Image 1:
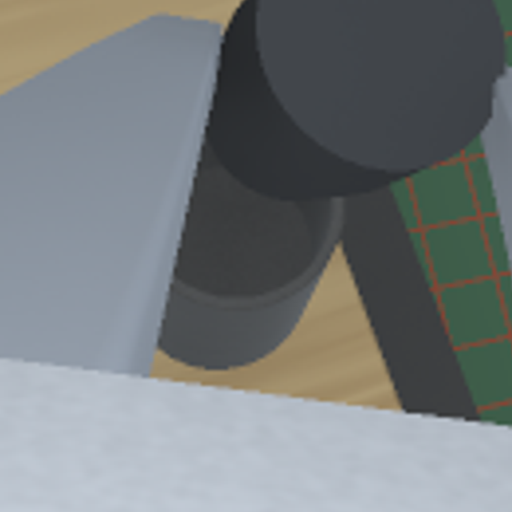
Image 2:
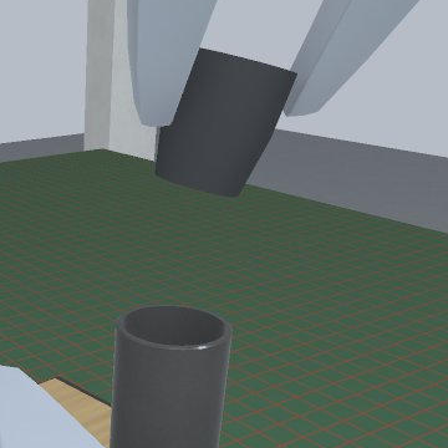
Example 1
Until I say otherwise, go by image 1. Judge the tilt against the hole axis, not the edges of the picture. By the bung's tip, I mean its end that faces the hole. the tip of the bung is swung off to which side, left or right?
left
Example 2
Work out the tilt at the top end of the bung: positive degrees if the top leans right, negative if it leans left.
+15°
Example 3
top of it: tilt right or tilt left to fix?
left
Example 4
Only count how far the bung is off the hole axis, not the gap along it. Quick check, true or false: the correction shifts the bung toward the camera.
True
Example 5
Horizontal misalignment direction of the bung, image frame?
right
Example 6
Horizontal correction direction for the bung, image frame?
left
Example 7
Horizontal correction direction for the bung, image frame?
left
